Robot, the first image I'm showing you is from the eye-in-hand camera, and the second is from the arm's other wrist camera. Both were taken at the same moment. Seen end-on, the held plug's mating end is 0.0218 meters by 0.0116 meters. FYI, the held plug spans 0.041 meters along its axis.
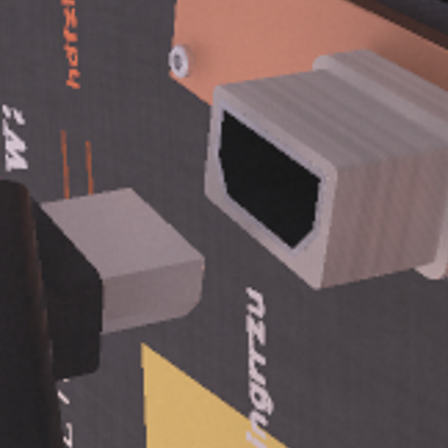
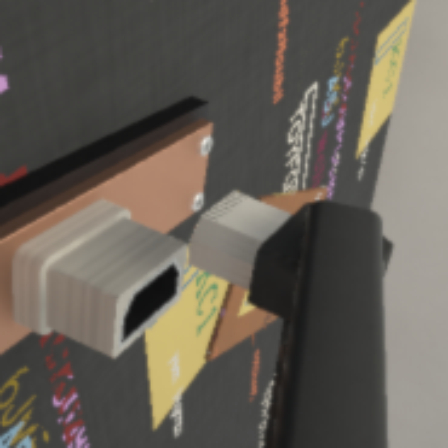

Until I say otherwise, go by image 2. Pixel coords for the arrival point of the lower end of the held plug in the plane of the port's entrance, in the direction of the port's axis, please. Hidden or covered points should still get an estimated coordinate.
(190, 213)

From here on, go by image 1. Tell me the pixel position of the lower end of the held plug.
(163, 254)

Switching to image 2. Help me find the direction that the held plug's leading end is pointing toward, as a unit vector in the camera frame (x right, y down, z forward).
[-0.91, -0.37, 0.17]

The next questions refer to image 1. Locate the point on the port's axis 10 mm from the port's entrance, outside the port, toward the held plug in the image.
(199, 194)

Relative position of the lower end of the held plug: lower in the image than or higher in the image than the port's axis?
Lower

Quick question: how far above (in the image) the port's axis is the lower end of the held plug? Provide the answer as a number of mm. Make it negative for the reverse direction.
-7.3

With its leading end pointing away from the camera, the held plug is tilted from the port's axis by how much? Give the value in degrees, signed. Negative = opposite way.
0

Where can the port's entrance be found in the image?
(264, 182)

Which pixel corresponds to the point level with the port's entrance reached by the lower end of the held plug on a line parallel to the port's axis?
(201, 247)

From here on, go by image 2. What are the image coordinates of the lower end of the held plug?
(214, 223)

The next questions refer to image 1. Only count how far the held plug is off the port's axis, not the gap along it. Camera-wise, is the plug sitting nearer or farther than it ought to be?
farther

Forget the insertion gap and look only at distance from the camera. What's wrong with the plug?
Too far from the camera.

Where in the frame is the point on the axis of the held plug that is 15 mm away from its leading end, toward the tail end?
(72, 273)

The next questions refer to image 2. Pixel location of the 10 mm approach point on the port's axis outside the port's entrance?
(189, 314)

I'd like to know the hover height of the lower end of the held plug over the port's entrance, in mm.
6.4 mm

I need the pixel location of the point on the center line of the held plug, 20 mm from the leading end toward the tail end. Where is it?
(289, 254)

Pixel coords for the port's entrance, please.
(152, 298)
